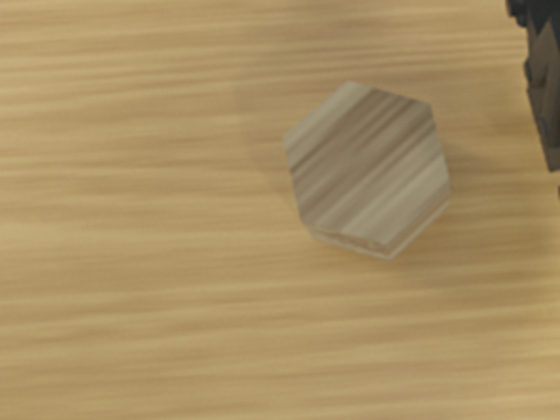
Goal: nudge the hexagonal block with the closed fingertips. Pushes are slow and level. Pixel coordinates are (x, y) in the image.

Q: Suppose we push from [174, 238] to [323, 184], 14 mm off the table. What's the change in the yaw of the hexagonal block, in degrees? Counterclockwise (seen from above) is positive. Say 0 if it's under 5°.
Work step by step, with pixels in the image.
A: In the image, it goes mostly right.
The center of mass is at [369, 174]. Projected to the push's height, it's at [368, 170].
The push's line passes through the center of mass.
Pushing right, through the center of mass, slides it with almost no turn.
Answer: 0
